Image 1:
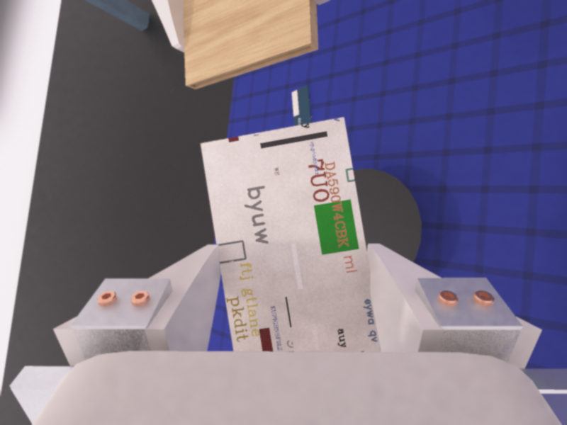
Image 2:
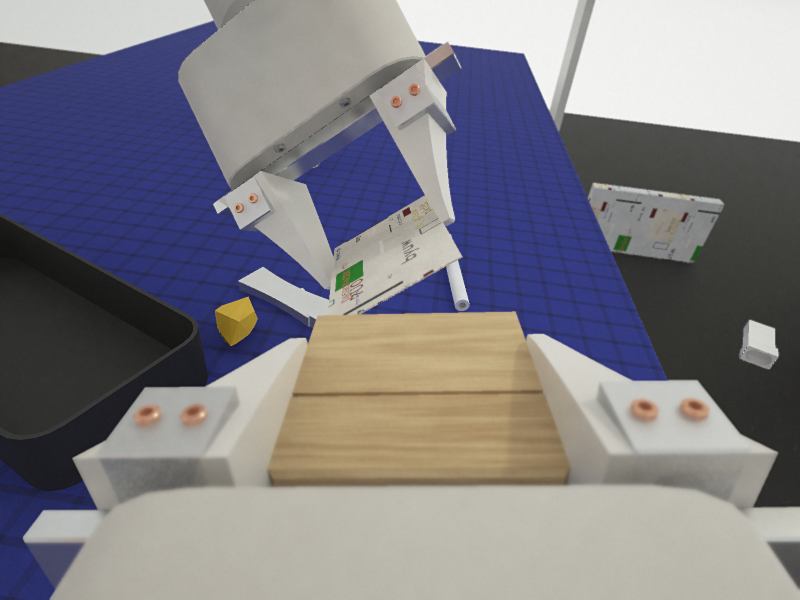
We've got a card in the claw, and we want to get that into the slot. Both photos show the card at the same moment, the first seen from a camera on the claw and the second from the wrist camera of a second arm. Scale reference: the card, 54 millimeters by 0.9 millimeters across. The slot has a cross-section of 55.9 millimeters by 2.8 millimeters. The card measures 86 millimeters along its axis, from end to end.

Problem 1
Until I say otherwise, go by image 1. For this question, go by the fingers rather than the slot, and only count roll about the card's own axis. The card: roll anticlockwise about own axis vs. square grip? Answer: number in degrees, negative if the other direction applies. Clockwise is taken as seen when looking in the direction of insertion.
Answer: 3
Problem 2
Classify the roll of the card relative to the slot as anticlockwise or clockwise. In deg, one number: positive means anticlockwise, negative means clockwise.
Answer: -28
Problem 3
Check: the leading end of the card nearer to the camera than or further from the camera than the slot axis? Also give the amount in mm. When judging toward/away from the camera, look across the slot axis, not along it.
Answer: nearer, 1.4 mm
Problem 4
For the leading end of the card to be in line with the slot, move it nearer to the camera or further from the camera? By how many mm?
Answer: further, 1.4 mm
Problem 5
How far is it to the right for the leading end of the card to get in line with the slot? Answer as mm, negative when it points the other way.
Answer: -8.8
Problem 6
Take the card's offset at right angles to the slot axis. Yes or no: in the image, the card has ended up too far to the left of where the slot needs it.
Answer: No
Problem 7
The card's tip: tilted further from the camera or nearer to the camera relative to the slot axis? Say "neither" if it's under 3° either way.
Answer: neither
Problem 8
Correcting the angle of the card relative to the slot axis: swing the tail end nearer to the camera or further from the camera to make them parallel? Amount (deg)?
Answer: further, 1°
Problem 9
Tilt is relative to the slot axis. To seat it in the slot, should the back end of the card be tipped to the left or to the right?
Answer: left
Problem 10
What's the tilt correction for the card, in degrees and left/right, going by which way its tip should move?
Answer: 7° right
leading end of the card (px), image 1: [271, 130]
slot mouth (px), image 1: [245, 69]
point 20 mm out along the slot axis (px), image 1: [247, 122]
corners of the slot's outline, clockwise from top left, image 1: [190, 85], [309, 45], [313, 49], [195, 87]
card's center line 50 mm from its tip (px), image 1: [293, 264]
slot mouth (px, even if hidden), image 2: [415, 321]
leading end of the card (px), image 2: [392, 295]
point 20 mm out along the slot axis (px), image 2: [415, 289]
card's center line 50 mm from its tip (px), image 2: [384, 246]
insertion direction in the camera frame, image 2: [-0.02, 0.49, -0.87]
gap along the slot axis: 23.6 mm
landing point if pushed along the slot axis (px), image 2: [389, 332]
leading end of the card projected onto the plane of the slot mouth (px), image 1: [268, 67]
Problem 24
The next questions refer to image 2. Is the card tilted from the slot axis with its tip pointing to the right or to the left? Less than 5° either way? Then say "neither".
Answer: right
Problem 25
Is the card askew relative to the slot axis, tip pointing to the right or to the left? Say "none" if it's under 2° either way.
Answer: right
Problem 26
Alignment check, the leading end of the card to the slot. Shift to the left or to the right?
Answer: right
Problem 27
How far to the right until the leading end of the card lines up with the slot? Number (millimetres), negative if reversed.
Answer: 7.7
